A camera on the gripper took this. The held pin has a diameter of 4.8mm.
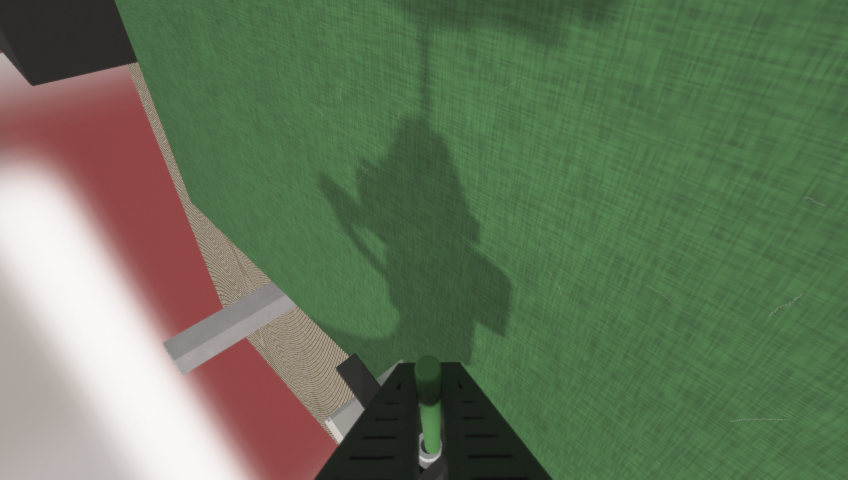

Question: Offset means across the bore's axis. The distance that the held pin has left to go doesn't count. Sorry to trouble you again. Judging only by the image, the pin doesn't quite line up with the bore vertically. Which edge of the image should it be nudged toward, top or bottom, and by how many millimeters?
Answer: Top, 1 mm

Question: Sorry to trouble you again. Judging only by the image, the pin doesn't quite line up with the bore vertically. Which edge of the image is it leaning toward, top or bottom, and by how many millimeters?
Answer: Bottom, 1 mm

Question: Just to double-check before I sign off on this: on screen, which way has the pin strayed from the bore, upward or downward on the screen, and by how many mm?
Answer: Downward, 1 mm

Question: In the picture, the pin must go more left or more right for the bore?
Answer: More left

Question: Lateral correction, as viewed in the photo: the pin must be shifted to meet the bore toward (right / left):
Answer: Left
